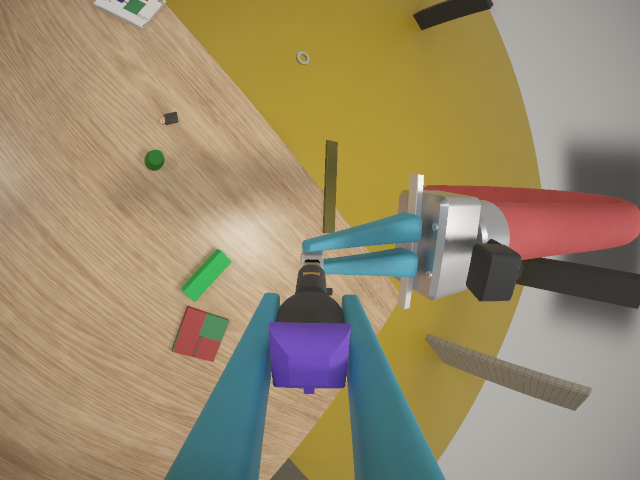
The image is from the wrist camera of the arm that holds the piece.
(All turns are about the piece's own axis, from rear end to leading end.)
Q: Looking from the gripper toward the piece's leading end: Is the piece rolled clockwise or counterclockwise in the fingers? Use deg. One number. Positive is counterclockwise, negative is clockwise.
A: 0.0
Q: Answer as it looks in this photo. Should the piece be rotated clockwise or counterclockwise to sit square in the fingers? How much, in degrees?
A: 0.0°
